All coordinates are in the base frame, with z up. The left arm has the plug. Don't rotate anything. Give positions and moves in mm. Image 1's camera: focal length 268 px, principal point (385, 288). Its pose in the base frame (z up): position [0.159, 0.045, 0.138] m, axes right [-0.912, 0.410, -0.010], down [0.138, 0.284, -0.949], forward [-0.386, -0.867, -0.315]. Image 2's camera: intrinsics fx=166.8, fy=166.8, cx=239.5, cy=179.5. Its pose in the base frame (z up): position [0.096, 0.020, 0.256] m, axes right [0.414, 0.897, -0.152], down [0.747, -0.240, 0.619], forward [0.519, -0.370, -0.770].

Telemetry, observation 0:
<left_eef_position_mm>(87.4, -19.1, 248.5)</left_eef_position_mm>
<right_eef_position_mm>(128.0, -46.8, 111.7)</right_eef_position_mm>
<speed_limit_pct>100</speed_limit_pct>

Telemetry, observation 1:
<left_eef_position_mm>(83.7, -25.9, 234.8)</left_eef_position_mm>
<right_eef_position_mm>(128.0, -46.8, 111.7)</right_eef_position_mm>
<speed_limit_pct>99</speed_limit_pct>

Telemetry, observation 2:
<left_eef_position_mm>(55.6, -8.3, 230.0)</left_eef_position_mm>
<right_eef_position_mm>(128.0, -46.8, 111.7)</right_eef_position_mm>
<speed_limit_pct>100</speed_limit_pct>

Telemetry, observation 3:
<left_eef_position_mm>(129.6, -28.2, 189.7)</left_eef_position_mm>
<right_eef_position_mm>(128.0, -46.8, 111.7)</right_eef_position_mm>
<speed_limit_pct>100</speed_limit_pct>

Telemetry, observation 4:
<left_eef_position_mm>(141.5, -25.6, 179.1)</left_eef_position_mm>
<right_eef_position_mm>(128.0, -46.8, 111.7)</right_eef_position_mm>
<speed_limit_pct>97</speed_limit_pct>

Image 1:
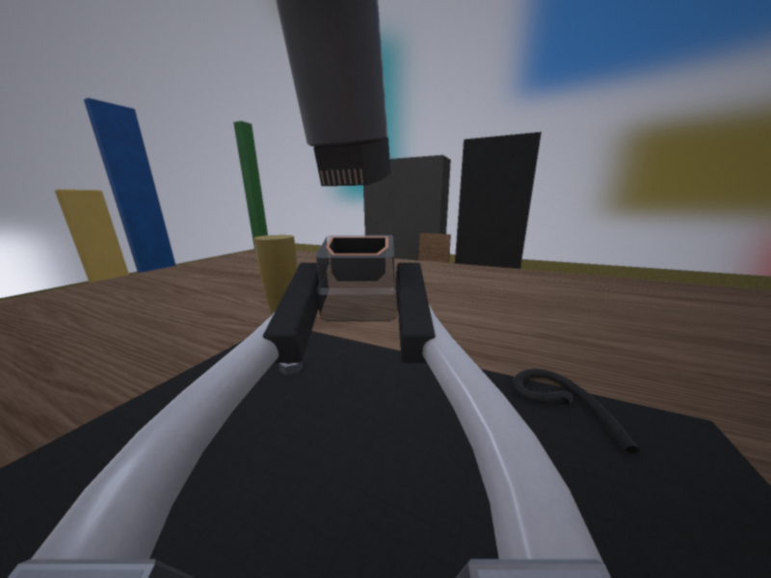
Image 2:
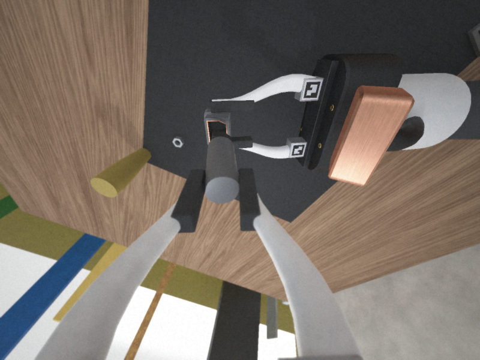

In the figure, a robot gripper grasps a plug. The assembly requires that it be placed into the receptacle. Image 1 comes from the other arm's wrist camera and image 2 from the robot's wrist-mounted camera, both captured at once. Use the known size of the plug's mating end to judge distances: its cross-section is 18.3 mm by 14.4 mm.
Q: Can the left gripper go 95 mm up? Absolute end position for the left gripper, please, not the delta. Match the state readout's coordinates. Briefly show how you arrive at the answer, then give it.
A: Now at (141.5, -25.6, 179.1)
Move by (0.0, 0.0, 95.0)
x: 141.5 + 0.0 = 141.5
y: -25.6 + 0.0 = -25.6
z: 179.1 + 95.0 = 274.1
=> (141.5, -25.6, 274.1)
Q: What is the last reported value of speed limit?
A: 97%
